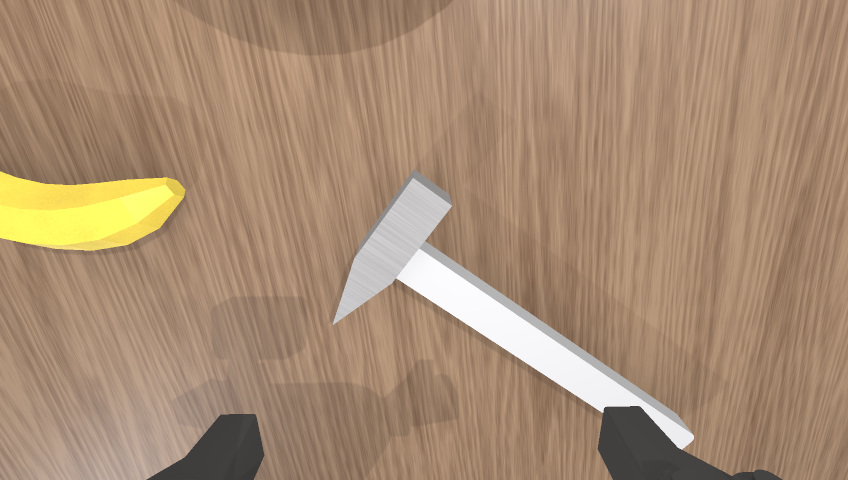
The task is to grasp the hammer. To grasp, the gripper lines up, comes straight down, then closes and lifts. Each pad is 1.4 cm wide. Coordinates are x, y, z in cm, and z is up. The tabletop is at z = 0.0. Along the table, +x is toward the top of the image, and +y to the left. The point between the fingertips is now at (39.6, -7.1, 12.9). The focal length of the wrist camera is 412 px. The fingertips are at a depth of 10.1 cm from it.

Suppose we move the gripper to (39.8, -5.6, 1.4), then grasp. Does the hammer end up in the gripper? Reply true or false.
true

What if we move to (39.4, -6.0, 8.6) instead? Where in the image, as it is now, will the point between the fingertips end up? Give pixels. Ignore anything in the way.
(395, 340)
